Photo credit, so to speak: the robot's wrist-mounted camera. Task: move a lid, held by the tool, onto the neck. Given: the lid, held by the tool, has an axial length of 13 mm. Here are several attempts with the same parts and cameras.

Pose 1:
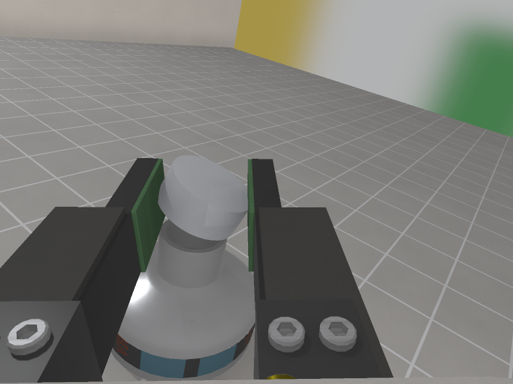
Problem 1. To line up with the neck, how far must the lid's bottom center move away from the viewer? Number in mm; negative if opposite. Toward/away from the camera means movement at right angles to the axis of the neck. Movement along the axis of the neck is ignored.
-2
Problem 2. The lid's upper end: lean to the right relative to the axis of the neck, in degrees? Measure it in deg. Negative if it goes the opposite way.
19
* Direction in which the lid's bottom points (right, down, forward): [-0.51, 0.76, 0.41]

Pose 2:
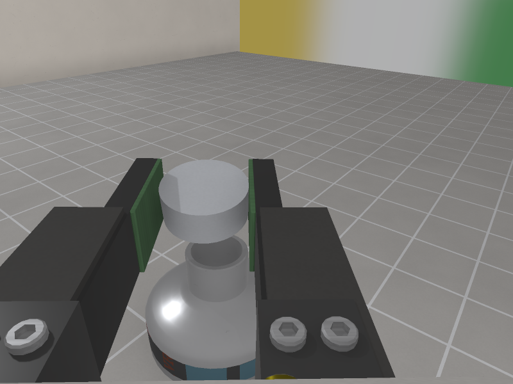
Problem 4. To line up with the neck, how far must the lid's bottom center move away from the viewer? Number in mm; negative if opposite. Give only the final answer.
1
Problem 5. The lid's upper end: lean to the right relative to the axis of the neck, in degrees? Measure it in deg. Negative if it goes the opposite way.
-1
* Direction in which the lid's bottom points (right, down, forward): [-0.03, 0.77, 0.64]

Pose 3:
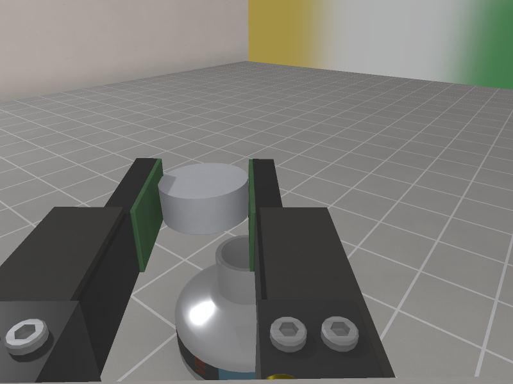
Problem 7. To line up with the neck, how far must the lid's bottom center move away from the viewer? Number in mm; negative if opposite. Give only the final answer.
1
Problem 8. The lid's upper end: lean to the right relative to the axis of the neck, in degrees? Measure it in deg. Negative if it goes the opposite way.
-2
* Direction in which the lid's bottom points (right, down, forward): [0.04, 0.90, 0.43]

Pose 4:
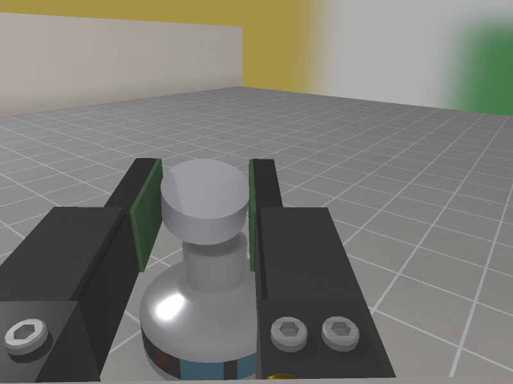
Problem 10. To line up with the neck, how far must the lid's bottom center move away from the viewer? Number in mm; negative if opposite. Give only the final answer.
0
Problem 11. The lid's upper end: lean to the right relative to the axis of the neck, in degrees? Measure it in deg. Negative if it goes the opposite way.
5
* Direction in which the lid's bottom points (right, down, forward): [-0.14, 0.73, 0.67]
